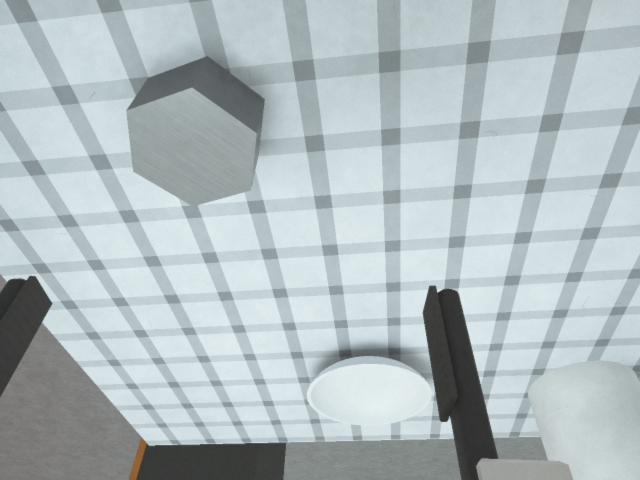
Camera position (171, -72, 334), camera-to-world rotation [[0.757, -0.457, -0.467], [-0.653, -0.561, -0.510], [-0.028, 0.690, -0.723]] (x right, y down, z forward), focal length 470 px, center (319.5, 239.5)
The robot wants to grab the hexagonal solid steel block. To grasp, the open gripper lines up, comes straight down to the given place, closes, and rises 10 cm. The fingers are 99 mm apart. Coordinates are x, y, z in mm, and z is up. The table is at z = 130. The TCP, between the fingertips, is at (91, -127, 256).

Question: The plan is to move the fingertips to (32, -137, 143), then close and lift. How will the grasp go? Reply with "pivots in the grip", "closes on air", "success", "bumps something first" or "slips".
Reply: slips

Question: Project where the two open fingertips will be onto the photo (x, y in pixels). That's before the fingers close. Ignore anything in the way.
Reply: (108, 174) and (304, 178)

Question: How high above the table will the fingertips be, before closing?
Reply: 13 mm

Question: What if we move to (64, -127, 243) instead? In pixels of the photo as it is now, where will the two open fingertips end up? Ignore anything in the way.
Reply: (22, 291) and (344, 299)

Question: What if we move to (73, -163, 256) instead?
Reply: (124, 370) and (436, 378)

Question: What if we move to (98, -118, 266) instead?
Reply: (4, 288) and (437, 299)

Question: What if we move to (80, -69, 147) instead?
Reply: (14, 0) and (275, 3)

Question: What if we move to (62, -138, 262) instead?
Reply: (22, 363) and (360, 373)

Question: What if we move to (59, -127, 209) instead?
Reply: (59, 225) and (330, 231)
